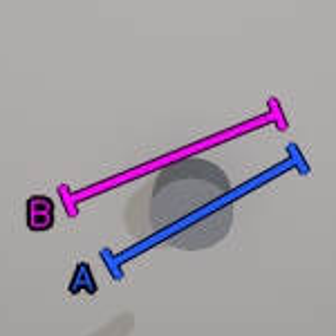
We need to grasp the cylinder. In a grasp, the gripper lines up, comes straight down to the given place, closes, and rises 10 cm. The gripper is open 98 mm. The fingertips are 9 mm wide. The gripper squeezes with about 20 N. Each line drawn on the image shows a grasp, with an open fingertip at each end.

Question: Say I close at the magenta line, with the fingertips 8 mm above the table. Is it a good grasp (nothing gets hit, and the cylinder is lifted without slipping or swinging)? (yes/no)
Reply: no
